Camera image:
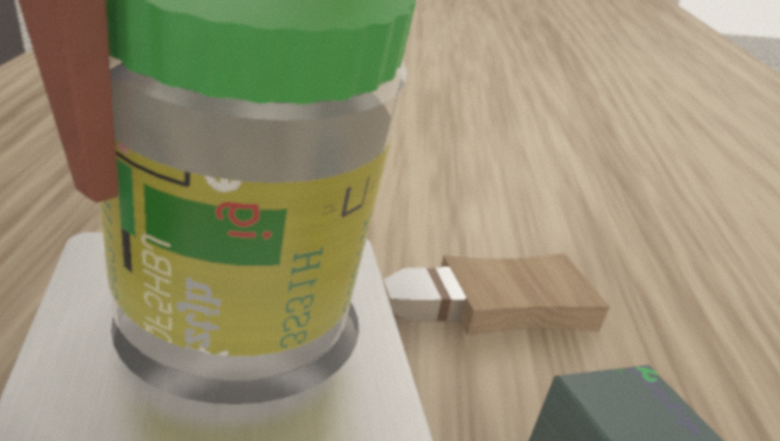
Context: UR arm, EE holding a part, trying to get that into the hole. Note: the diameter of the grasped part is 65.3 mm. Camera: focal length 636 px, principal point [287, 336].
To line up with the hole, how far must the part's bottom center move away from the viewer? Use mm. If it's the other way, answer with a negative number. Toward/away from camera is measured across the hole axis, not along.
-4.0

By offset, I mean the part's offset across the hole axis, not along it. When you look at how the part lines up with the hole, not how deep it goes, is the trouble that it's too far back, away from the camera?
Yes

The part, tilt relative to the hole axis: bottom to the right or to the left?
left

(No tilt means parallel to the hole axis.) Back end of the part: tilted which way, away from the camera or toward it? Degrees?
Toward the camera, 6°

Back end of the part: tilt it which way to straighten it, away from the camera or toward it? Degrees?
Away from the camera, 6°

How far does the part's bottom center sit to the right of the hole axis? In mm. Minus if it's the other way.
-1.6

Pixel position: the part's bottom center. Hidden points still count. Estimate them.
[230, 298]

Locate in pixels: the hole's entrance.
[236, 318]

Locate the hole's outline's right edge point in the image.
[357, 316]

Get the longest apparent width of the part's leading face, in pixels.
222

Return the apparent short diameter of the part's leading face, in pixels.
144

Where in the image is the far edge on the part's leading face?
[230, 234]

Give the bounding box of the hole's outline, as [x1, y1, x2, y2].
[111, 254, 359, 403]

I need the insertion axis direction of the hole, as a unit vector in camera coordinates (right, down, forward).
[-0.04, 0.78, 0.62]

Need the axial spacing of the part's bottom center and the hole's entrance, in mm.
4.0

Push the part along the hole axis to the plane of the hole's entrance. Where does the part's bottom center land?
[231, 309]

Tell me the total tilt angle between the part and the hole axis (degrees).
7
